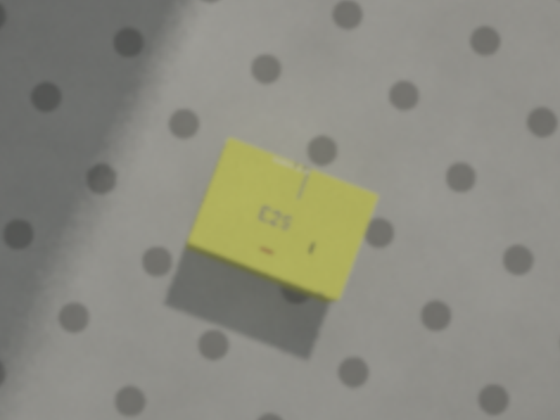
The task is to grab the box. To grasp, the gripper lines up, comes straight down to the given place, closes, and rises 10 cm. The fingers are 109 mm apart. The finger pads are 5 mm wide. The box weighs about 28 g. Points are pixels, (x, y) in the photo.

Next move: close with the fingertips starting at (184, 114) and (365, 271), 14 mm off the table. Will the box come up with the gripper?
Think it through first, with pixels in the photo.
Way in: clear.
The fingers overlap it by 18 mm from their tips.
Width at the pads: 75 mm
Once gripped, the pads press on it about 10° from head-on.
Weight: about 28 g
Center of mass: (278, 222), 12 mm horizontally from the middle of where it's gripped
The pads can hold that.
Answer: Yes.
